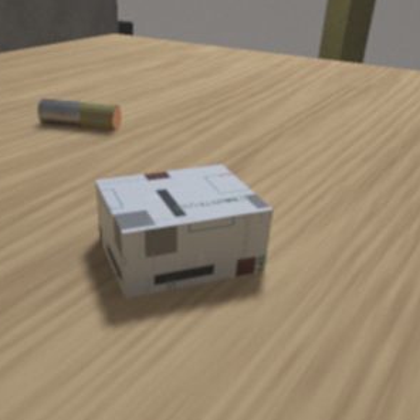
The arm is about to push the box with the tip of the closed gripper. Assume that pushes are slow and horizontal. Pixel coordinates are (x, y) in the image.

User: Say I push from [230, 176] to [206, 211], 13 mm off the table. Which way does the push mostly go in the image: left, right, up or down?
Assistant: down

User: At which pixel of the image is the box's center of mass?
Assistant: [178, 224]

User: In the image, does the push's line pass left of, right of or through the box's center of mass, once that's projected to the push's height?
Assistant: Right of it

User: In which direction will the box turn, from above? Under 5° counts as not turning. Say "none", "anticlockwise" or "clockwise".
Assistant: clockwise
